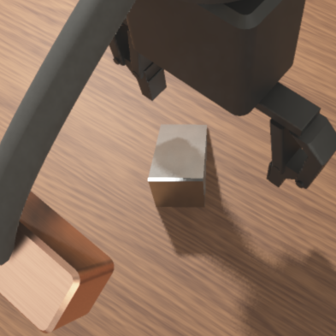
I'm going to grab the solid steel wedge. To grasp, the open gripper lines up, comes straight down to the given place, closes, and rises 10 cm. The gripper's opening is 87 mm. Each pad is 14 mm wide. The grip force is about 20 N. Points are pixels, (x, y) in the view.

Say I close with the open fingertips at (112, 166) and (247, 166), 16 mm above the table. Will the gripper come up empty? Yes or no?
No
